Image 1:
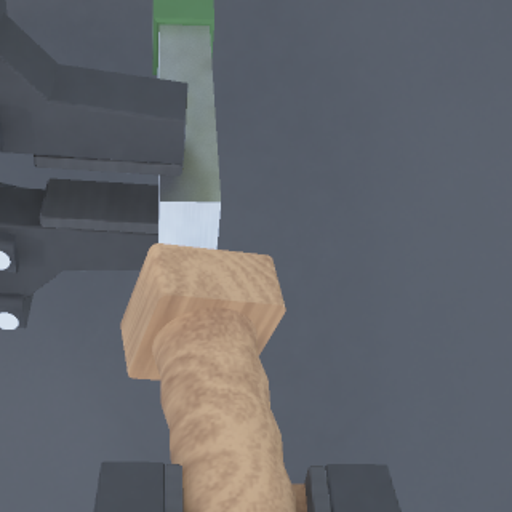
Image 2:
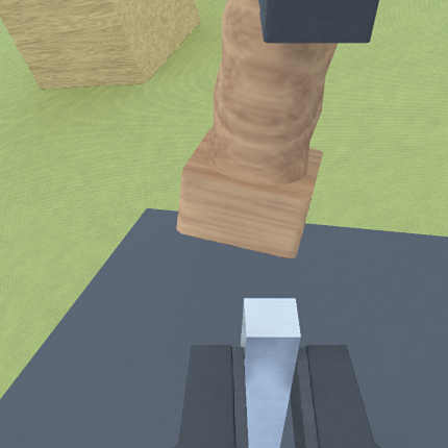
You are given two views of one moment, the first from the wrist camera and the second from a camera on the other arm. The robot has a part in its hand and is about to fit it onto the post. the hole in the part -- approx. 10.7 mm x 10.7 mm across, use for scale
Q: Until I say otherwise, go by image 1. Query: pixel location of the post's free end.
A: (189, 226)
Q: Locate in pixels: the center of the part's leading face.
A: (194, 292)
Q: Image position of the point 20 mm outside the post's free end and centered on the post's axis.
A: (192, 311)
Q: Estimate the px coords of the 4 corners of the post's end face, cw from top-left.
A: (160, 201), (221, 202), (216, 250), (158, 249)
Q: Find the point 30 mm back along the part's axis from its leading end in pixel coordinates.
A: (229, 467)
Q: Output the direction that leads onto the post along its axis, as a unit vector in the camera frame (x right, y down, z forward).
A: [-0.01, -0.81, 0.58]
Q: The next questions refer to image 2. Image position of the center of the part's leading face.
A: (245, 218)
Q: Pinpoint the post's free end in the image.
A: (271, 317)
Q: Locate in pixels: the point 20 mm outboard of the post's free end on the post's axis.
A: (282, 230)
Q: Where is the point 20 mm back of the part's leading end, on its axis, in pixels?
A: (269, 86)
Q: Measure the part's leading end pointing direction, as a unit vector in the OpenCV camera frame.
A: [-0.11, 0.73, 0.68]
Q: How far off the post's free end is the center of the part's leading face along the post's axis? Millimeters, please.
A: 22.4 mm
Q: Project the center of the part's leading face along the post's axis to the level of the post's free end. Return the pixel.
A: (239, 317)
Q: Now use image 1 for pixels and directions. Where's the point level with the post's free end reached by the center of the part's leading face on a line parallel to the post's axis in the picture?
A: (190, 195)
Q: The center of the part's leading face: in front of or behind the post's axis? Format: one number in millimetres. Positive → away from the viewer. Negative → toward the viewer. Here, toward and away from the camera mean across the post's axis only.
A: -6.1
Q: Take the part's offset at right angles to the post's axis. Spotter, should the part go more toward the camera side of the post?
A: No
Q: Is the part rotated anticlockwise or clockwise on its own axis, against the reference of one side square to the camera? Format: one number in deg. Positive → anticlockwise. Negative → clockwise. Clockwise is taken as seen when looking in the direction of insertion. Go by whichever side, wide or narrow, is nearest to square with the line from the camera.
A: -26
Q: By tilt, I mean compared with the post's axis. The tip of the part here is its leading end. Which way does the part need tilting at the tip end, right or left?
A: Right
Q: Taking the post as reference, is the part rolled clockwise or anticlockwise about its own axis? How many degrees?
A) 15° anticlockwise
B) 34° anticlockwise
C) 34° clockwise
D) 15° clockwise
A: D
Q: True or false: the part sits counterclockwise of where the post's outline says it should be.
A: False.
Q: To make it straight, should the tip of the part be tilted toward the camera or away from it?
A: The tip should be tilted 7° away from the camera.
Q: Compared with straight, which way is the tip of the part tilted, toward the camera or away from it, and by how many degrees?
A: Toward the camera, 7°
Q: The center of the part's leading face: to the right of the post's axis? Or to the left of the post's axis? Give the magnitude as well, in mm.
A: right, 0.4 mm
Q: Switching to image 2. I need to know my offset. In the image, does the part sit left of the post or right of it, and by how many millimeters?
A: Left of it, 6.0 mm
